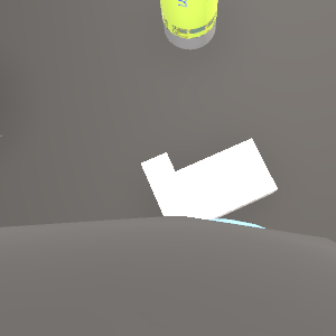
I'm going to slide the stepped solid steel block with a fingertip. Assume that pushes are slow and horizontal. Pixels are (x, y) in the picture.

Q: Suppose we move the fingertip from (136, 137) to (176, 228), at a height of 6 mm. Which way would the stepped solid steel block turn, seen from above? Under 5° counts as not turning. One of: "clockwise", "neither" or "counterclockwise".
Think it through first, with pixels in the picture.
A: In the picture, it goes mostly down.
The center of mass is at (198, 191).
The push's line passes left of the center of mass.
Pushing down, left of the center of mass, turns it counterclockwise.
Answer: counterclockwise
